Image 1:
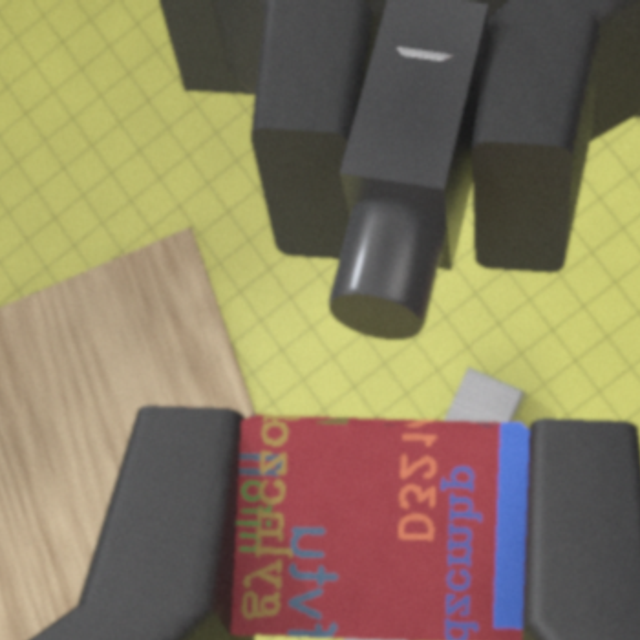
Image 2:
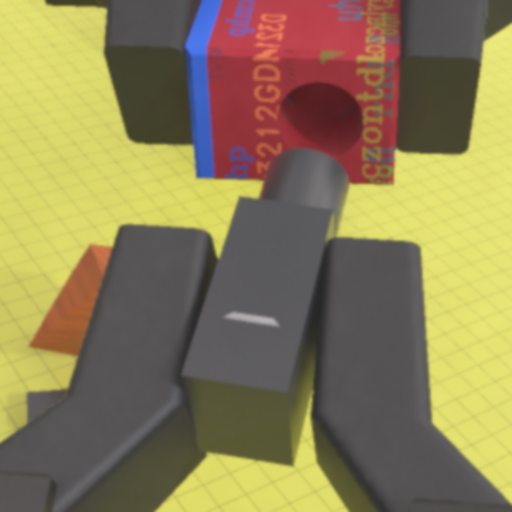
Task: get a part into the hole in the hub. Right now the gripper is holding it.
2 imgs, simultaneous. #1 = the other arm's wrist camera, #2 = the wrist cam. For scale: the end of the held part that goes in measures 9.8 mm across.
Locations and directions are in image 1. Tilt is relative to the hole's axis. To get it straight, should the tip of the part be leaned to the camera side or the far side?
Lean it 16° to the far side.
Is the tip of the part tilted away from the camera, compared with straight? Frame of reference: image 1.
No
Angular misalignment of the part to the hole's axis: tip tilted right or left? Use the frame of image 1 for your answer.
Left
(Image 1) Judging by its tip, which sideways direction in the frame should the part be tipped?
Right
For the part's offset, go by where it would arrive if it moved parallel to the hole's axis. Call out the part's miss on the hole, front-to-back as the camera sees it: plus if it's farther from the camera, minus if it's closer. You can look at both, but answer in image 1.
+1.1 mm
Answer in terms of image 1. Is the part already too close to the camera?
No
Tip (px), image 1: (375, 317)
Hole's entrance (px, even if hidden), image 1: (362, 425)
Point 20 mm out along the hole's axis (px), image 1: (371, 222)
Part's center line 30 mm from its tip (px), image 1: (437, 71)
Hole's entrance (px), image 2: (320, 121)
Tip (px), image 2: (309, 175)
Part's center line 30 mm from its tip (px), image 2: (248, 396)
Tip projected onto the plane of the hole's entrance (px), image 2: (314, 130)
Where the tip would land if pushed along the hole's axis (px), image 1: (370, 427)
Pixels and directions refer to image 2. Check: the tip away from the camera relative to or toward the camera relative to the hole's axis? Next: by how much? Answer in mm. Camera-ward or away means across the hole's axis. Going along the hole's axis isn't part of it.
Away, 1.3 mm
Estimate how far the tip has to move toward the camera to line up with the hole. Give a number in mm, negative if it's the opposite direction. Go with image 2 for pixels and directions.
1.3
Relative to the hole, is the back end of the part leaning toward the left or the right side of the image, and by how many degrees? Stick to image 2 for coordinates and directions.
Toward the left side, 6 degrees
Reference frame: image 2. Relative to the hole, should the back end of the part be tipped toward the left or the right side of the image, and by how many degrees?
Toward the right side, 6 degrees
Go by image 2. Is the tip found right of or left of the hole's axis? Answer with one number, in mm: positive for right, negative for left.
-0.5
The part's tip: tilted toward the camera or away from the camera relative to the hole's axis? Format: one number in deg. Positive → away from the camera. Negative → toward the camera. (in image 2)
-18
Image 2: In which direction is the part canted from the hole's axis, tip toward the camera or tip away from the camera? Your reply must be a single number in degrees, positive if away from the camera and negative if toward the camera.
-18
